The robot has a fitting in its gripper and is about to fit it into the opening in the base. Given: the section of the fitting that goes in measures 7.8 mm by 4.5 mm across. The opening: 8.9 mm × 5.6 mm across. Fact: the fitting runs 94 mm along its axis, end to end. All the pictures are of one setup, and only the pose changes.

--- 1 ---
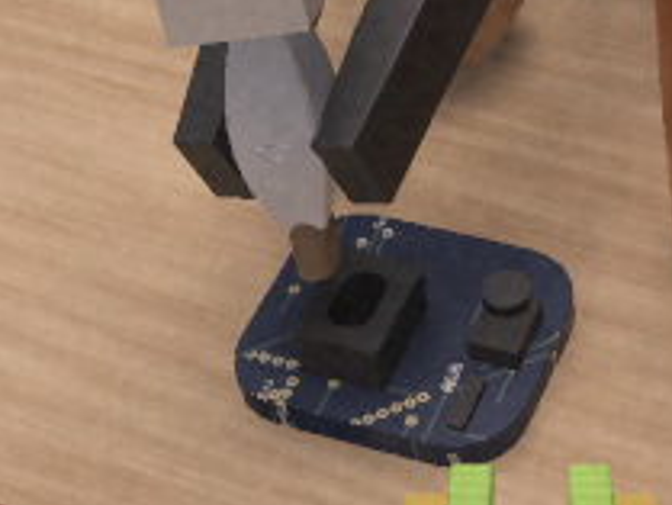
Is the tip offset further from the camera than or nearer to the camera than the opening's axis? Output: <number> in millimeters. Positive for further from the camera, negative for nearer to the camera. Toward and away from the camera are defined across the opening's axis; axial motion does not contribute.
0
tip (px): [320, 265]
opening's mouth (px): [357, 299]
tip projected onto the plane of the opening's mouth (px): [329, 305]

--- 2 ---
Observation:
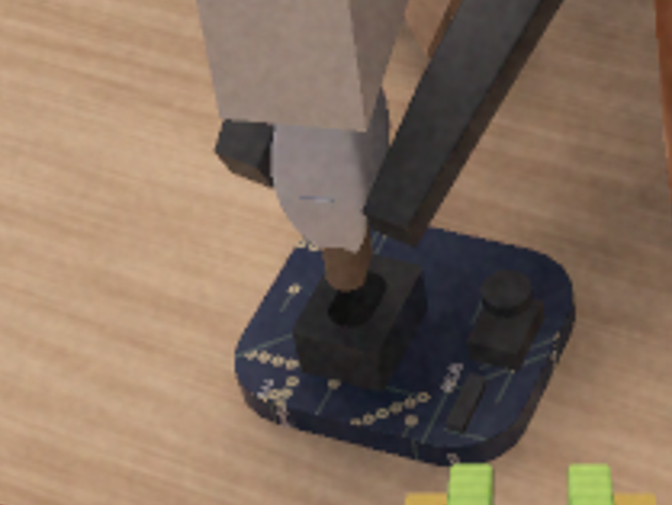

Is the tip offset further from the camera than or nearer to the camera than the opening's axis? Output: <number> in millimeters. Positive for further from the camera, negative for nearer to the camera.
0
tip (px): [350, 266]
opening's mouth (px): [357, 299]
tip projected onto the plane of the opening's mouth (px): [356, 300]

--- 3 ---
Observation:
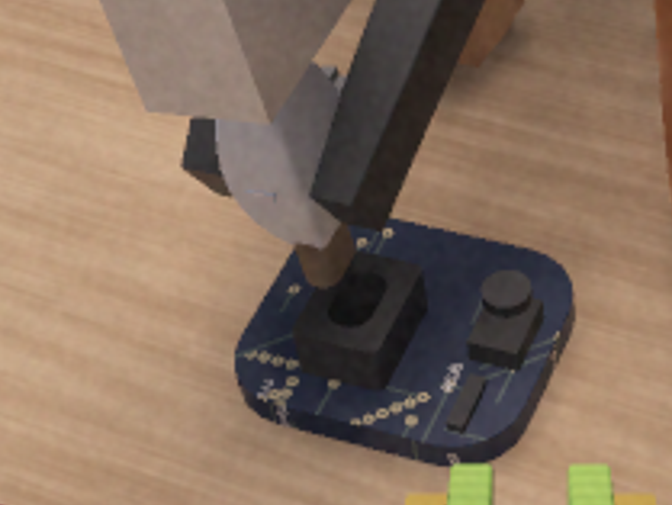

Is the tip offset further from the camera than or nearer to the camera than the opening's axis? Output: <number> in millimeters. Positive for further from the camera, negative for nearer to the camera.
5
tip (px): [331, 265]
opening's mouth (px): [357, 299]
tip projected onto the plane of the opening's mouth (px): [333, 270]

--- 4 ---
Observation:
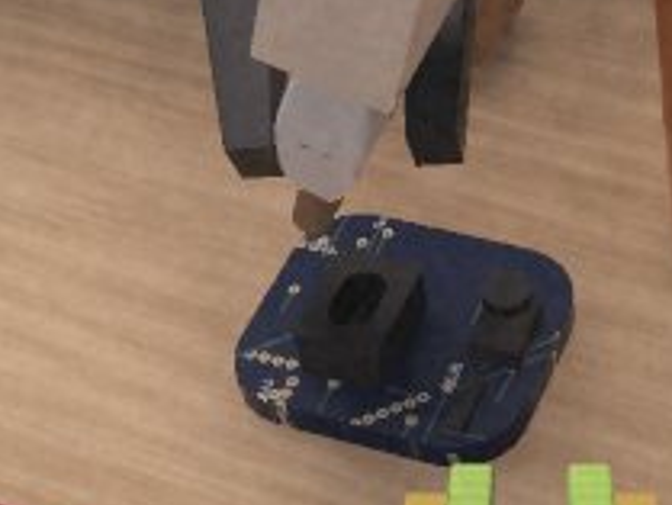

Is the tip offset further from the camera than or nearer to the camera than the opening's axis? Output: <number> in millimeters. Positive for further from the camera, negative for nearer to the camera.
3
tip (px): [317, 209]
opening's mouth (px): [357, 299]
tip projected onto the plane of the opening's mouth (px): [332, 285]

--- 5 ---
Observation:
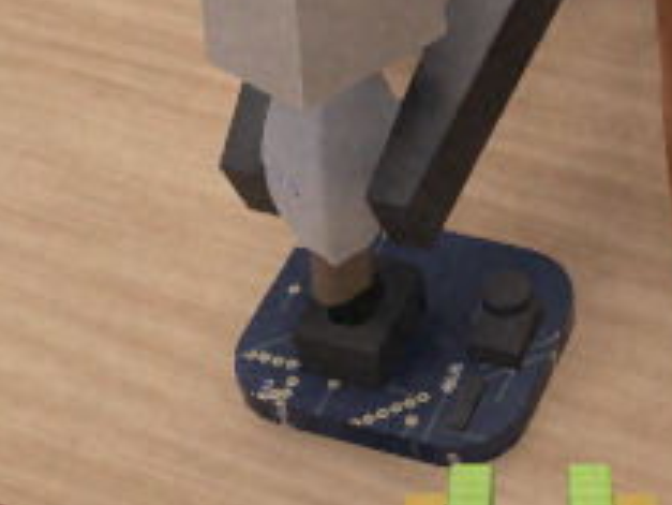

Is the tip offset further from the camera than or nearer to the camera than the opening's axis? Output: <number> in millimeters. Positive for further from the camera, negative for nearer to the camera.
1
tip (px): [343, 288]
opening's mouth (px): [357, 299]
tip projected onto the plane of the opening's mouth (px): [344, 293]

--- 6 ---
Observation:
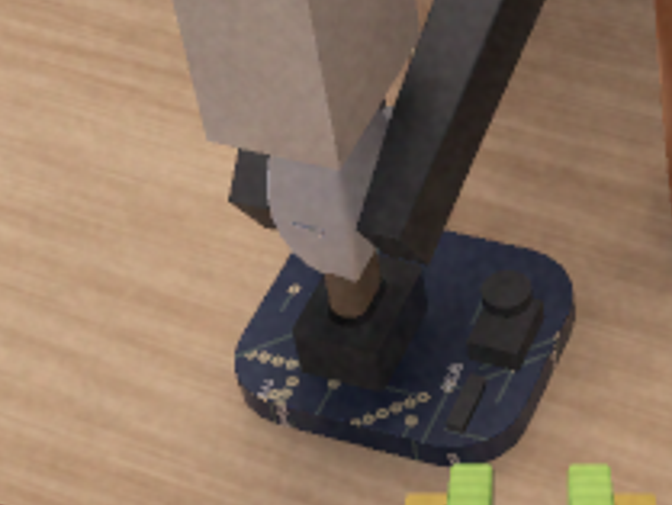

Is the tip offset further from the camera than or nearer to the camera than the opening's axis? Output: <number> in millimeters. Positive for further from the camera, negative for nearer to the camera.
0
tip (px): [356, 293]
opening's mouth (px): [357, 299]
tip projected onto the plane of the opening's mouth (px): [357, 299]

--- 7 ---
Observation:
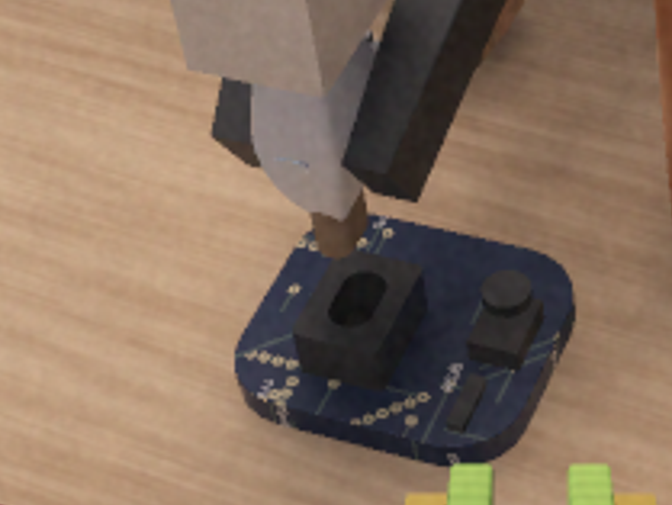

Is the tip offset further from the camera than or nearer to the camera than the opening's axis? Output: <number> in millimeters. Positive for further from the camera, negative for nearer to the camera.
0
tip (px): [343, 234]
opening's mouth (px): [357, 299]
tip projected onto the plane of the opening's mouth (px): [356, 299]
